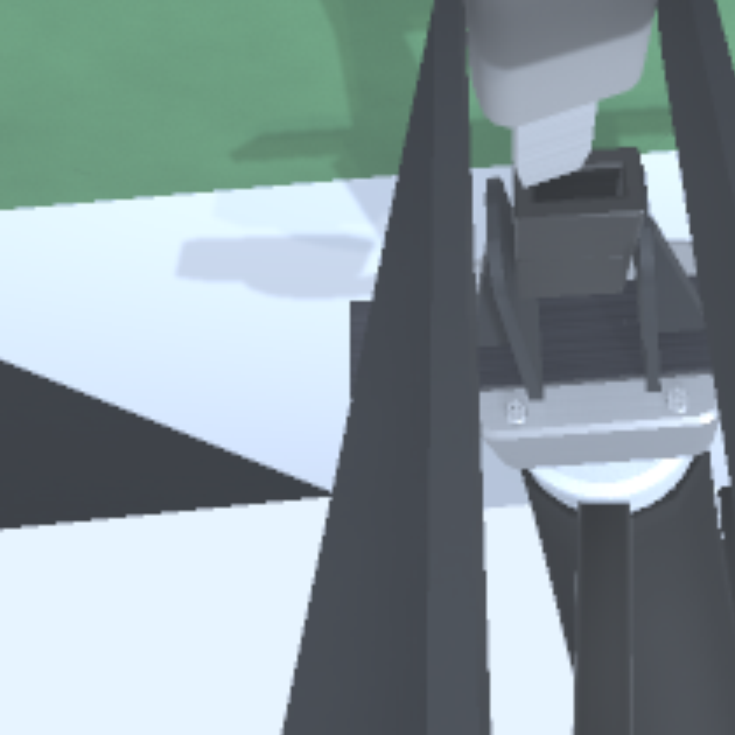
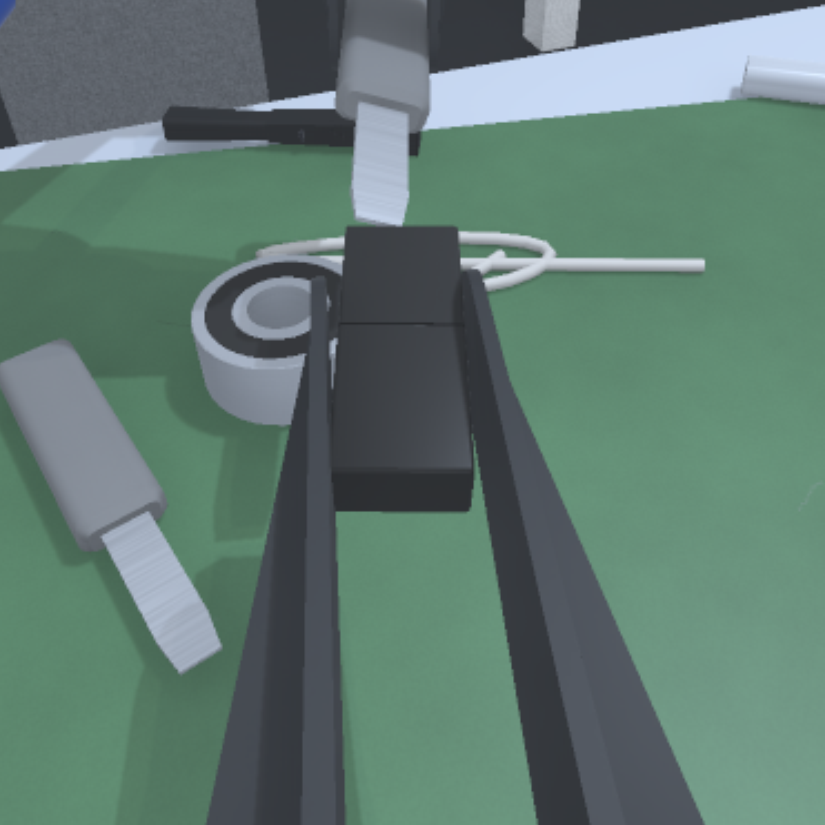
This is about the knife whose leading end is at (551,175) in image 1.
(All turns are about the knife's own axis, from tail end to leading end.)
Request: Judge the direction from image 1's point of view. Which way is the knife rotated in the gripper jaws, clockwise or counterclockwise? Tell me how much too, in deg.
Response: Counterclockwise, 16°
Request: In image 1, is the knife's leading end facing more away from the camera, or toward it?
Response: Away
